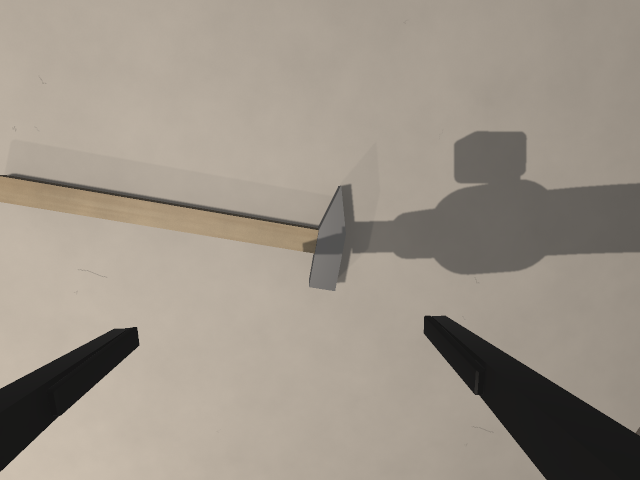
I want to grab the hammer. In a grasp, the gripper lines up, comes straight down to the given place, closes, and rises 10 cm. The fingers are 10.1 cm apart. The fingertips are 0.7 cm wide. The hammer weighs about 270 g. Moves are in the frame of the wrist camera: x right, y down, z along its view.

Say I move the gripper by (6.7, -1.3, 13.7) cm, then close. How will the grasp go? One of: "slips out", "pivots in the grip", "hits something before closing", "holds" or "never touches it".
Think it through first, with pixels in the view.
Open fingertips: (324, 264) and (444, 261)
Their height above the table: 0.9 cm
Way in: a finger hits the hammer at (324, 272).
Answer: hits something before closing

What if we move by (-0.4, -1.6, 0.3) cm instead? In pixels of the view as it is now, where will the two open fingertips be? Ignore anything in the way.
(132, 289) and (408, 280)

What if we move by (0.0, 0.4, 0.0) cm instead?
(139, 348) and (423, 336)

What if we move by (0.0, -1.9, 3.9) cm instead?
(189, 270) and (395, 263)
